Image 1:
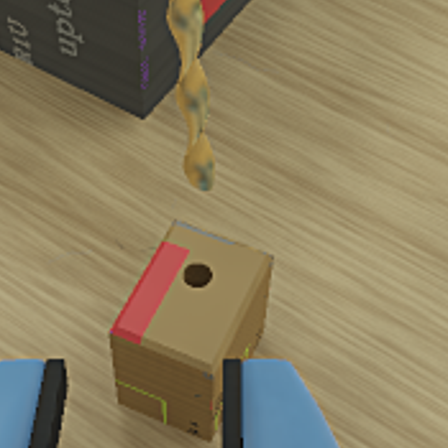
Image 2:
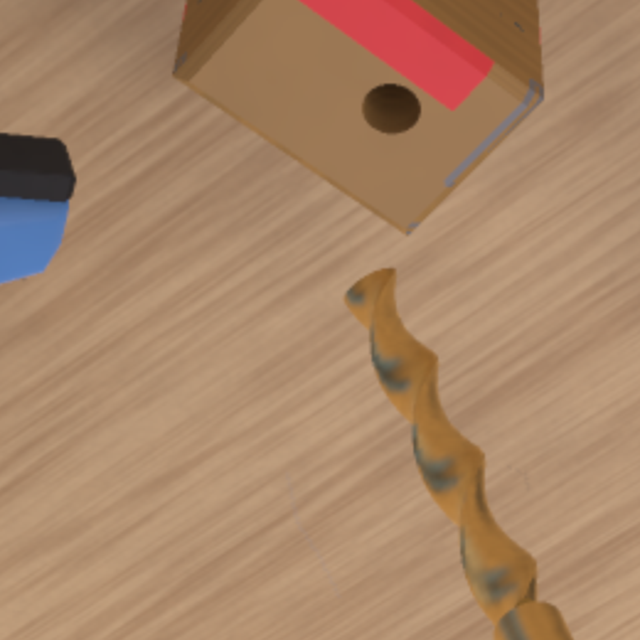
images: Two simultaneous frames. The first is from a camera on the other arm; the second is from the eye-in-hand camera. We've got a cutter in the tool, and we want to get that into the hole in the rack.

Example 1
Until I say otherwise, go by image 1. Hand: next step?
Swing the cutter's tail end 5° to the right and 15° nearer to the camera, pivoting on its leading end. Move the cutter 0.9 mm further from the camera. Then push it straight in.
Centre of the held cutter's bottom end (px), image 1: (200, 184)
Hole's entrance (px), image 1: (197, 275)
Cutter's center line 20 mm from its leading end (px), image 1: (187, 38)
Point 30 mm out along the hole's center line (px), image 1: (200, 136)
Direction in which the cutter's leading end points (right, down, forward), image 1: [0.07, 0.77, 0.64]
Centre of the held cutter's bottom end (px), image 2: (370, 285)
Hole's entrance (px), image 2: (391, 109)
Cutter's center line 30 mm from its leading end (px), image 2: (507, 584)
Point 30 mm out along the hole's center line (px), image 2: (382, 360)
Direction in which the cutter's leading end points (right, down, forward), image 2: [-0.38, -0.59, 0.71]
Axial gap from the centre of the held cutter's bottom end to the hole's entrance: 22.2 mm
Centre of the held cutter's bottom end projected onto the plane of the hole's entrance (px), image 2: (377, 107)
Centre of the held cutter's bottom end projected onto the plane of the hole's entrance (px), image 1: (198, 280)

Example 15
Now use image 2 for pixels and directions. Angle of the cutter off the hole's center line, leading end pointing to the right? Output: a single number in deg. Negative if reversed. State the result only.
-16

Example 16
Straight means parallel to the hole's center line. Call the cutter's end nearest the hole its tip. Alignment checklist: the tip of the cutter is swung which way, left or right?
left
